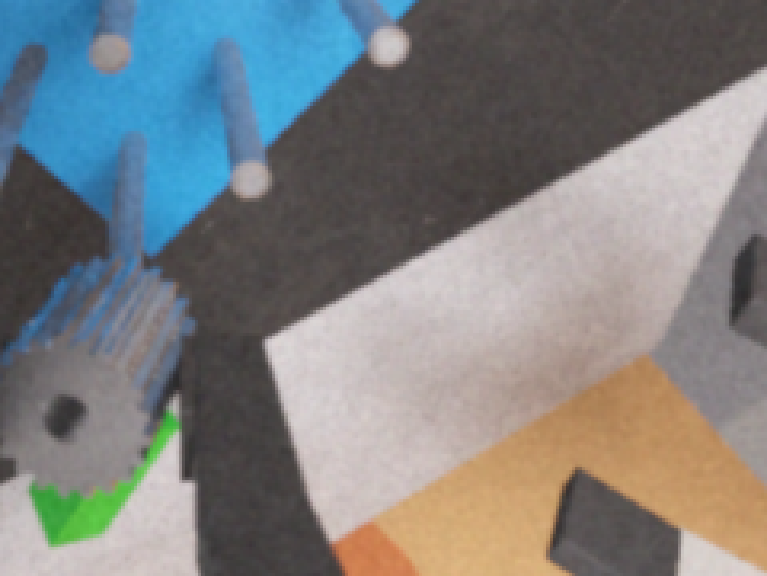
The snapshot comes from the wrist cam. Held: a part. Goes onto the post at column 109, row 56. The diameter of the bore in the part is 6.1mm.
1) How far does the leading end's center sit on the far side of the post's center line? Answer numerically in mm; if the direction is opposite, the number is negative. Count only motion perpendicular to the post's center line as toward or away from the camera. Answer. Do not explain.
34
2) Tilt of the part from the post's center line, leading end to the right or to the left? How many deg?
right, 15 degrees
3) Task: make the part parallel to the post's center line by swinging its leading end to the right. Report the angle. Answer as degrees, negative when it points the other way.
-15
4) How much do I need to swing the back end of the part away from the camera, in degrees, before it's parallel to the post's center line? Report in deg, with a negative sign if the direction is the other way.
1
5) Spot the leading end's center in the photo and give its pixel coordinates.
(123, 325)
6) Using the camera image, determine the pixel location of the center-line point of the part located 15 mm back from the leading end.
(83, 390)
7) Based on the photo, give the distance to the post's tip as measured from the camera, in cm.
13.2 cm
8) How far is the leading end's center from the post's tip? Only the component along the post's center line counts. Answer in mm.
6 mm
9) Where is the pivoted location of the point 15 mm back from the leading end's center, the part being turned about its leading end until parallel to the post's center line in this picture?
(117, 397)
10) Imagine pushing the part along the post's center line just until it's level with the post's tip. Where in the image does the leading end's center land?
(125, 301)
